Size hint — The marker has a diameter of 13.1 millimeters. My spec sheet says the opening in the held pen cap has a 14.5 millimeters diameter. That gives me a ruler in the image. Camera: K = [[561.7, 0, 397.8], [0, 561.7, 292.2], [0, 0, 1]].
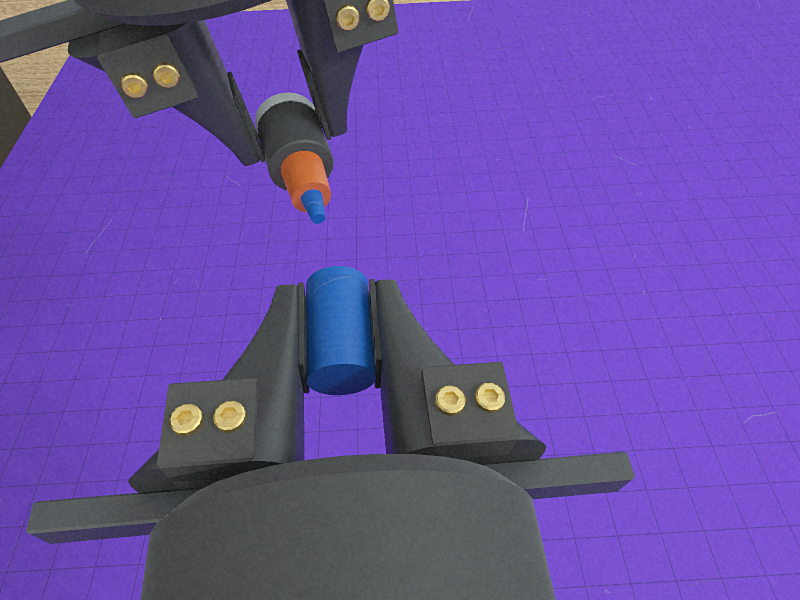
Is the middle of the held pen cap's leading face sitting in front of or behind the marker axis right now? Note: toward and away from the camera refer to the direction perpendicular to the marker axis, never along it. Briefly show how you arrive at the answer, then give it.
Leading end at (336, 284), marker at (318, 218)
Gap along the axis ≈ 23.0 mm
Pushed straight on, it lands at (317, 223)
Its miss has a component of 4.0 px away from the viewer
Scale that way ≈ 2.43 px/mm
Offset = 4.0 / 2.43 = 1.6 mm
Final answer: Behind

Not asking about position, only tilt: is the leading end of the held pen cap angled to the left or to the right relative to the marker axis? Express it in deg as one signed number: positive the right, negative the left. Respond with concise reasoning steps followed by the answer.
Leading end at (336, 284)
20 mm back along its center line: (340, 349)
If it were straight, that would be at (356, 346)
The difference has a component of 17.1 px to the left
At about 4.11 px/mm, that's 17.1 / 4.11 = 4.2 mm
Its back end leans asin(4.2 / 20) = 12° that way, so its leading end points to the right
Final answer: 12
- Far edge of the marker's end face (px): (319, 223)
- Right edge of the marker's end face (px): (325, 216)
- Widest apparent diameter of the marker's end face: 14 px
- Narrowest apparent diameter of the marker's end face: 10 px
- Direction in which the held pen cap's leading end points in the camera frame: [-0.10, -0.81, 0.57]
